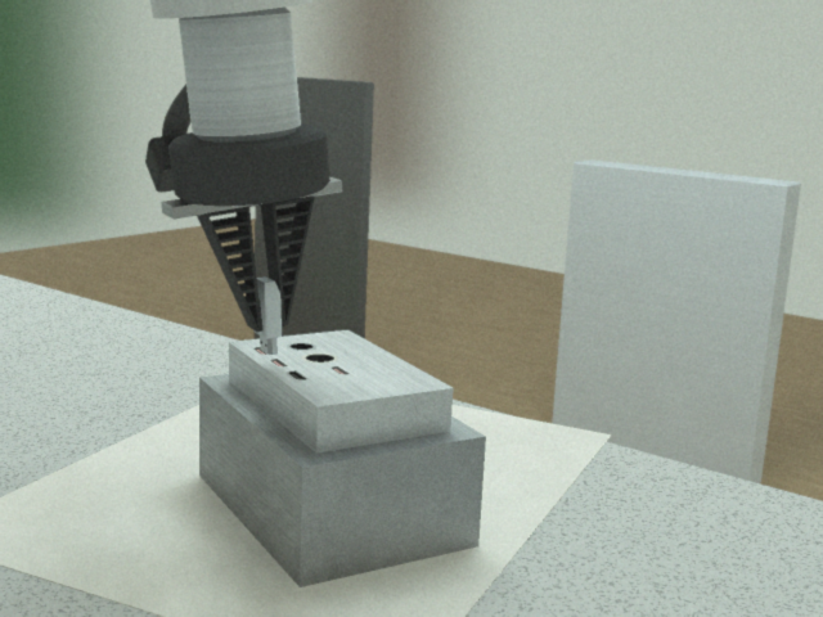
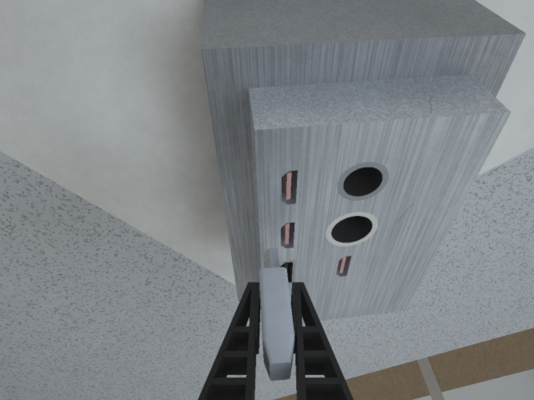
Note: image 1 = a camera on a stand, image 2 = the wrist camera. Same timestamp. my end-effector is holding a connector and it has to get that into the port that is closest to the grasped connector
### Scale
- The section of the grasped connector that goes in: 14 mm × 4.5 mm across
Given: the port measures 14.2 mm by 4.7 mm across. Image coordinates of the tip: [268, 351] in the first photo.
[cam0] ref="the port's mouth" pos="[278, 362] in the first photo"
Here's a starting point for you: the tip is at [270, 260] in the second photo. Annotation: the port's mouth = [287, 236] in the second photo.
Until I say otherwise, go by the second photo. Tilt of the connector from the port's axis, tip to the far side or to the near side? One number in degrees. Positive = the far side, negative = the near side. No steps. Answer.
1
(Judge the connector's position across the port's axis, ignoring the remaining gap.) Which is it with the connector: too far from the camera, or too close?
Too far from the camera, 2.0 mm.
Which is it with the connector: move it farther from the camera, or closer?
Move it closer to the camera, 2.0 mm.
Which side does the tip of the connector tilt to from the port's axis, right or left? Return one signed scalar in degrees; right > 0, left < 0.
2
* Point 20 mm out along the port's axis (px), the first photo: [278, 324]
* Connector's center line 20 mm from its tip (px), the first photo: [266, 312]
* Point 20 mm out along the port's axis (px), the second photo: [296, 285]
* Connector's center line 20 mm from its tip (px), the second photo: [275, 314]
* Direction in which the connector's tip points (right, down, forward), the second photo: [-0.08, -0.70, 0.71]
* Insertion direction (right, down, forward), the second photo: [-0.13, -0.70, 0.70]
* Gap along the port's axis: 0.0075 m
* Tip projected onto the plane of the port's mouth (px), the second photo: [268, 242]
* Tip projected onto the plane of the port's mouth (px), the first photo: [267, 365]
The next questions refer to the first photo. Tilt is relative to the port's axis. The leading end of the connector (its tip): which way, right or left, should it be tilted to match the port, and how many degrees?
Left, 3°
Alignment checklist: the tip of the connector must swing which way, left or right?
left
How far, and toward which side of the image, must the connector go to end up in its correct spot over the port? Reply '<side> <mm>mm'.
right 5.2mm
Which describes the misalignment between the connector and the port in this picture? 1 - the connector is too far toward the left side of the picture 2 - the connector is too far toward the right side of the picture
1
